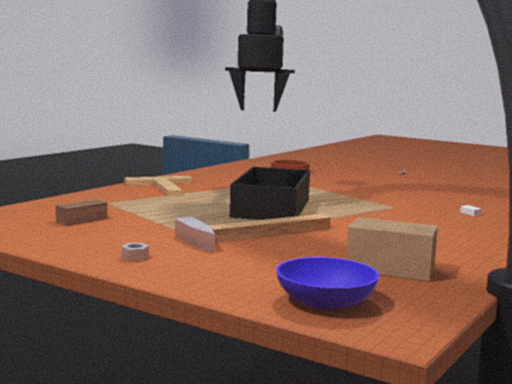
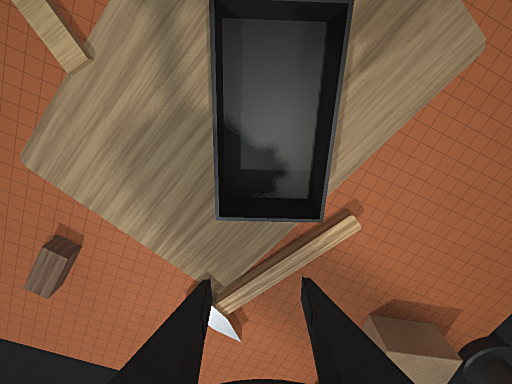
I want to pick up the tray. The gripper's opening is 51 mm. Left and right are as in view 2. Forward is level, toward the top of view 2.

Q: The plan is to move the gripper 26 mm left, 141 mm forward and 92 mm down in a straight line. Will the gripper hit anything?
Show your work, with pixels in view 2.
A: Path of the gripper's tip: [256, 288] to [217, 37]
Height above the table: 183 mm to 90 mm
Nothing is in the way.
Answer: No
